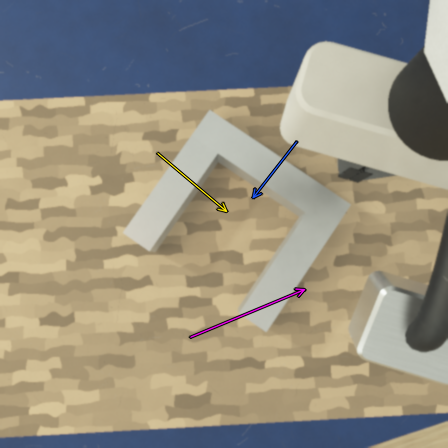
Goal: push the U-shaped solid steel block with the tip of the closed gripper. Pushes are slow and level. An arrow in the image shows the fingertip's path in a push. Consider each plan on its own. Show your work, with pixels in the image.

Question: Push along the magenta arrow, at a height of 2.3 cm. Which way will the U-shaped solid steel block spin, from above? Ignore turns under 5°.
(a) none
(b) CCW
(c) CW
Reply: Center of mass: (245, 208)
Path: (190, 337) to (304, 289)
Looking along the push, its line passes 8.5 cm right of the center of mass.
Pushing on the right turns it counterclockwise.
Answer: b

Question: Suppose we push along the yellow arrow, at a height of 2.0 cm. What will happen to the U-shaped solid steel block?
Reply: Center of mass: (245, 208)
Path: (157, 153) to (226, 211)
Looking along the push, its line passes 1.3 cm right of the center of mass.
Pushing on the right turns it counterclockwise.
Answer: It slides, and turns counterclockwise by about 10° (seen from above).
